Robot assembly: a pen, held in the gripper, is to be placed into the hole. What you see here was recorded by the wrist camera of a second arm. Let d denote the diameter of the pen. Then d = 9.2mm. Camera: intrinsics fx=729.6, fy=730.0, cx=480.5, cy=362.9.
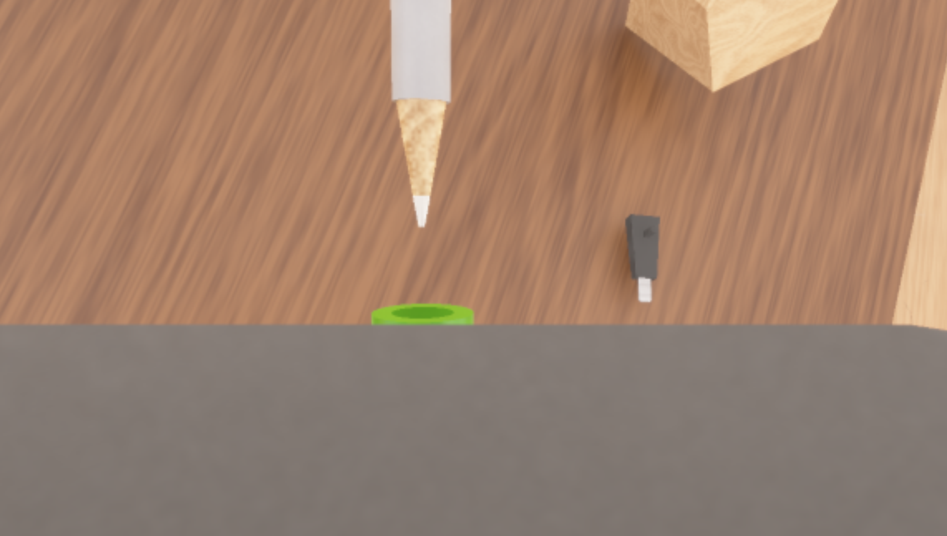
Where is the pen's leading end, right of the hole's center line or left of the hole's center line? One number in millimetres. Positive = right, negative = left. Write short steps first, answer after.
Leading end at [421, 226], hole at [422, 312]
Gap along the axis ≈ 14.4 mm
Pushed straight in, it lands at [423, 312]
Its miss has a component of 0.6 px right
Scale that way ≈ 5.92 px/mm
Offset = 0.6 / 5.92 = 0.1 mm
Answer: 0.1
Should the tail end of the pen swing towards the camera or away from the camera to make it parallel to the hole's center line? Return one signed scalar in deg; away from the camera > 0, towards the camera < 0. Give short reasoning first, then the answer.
If it were straight, the pen would be seen about 86° from end-on
It's seen about 88° from end-on
Its tail end leans 88 - 86 = 2° away from the camera, so its leading end points towards the camera
Answer: -2
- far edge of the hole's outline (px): [422, 306]
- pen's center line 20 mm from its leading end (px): [421, 97]
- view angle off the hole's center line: 79°
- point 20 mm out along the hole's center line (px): [420, 191]
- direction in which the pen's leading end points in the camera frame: [-0.02, 0.97, 0.22]
